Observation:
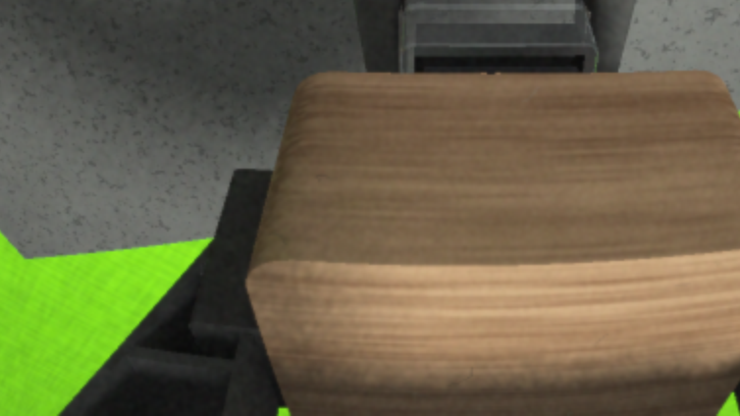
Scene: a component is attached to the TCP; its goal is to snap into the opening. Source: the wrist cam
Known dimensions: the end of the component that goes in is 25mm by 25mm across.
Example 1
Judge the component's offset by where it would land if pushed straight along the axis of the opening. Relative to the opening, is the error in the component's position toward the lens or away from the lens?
Toward the lens

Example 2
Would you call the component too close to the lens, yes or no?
Yes
